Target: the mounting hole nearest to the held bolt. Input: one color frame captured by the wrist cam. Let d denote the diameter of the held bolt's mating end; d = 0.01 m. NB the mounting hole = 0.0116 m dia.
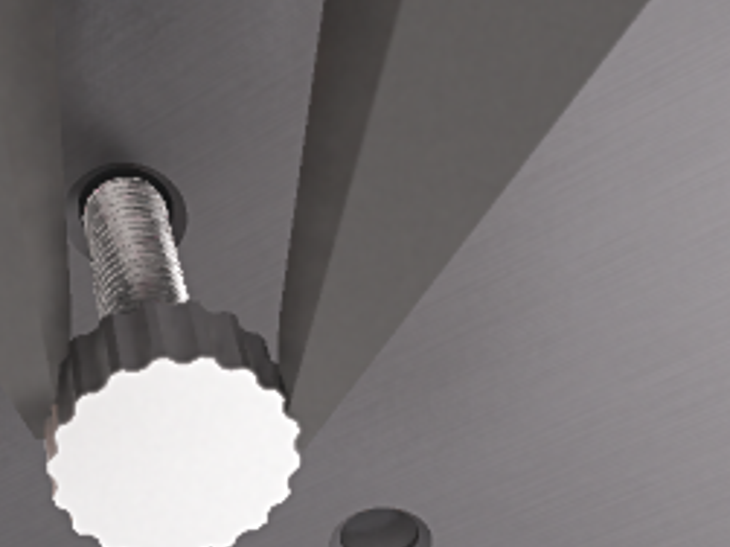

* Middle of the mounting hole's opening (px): (124, 217)
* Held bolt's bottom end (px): (124, 213)
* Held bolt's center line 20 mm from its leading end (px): (142, 304)
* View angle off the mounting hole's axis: 34°
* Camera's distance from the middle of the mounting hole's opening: 18.7 cm
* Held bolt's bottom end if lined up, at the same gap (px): (124, 229)
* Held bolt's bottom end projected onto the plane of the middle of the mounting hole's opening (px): (125, 202)
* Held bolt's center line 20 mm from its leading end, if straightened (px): (115, 318)
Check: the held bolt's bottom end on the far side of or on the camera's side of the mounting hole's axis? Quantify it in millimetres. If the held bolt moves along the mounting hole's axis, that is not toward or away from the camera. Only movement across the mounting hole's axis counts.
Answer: 2.1 mm to the camera's side
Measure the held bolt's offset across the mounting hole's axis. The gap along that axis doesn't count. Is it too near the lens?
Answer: Yes
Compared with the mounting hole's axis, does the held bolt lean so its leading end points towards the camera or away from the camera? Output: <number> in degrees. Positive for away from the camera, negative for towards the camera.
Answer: 6
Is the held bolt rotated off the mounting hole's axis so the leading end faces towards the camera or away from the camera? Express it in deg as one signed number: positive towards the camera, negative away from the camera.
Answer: -6
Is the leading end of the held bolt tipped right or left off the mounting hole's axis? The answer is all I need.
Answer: Left
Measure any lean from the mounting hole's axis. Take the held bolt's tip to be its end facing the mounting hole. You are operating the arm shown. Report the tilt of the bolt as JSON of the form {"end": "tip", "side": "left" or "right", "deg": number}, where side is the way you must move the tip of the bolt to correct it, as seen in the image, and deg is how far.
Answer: {"end": "tip", "side": "right", "deg": 8}
